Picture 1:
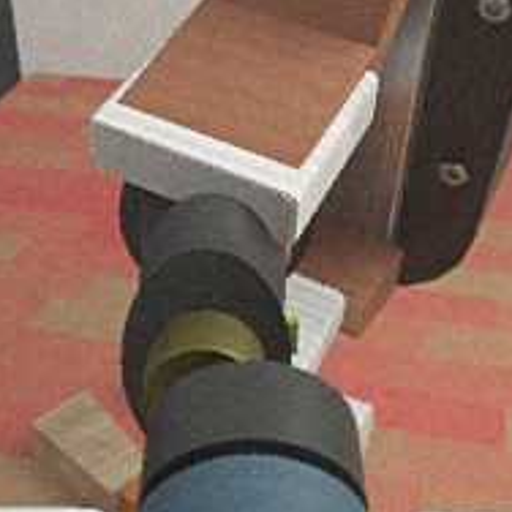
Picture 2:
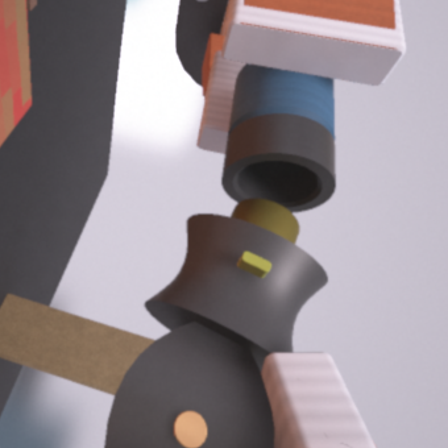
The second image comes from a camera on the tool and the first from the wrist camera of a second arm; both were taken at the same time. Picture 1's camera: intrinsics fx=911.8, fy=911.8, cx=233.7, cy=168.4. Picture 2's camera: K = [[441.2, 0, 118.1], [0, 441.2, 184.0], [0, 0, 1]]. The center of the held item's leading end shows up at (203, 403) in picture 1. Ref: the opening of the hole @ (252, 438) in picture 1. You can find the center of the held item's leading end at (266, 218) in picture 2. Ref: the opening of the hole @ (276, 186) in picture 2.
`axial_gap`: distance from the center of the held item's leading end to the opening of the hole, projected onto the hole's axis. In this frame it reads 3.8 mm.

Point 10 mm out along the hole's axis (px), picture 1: (251, 353)
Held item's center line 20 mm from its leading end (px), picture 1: (210, 301)
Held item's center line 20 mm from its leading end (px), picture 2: (222, 327)
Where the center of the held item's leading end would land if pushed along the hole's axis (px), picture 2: (268, 198)
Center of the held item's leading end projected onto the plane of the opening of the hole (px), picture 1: (201, 437)
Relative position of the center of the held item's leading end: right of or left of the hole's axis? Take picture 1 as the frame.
Left
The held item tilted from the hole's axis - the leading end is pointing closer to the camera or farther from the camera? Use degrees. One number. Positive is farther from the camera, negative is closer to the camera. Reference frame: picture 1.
-15
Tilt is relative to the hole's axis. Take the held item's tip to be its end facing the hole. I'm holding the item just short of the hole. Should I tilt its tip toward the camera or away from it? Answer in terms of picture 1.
Away from the camera.
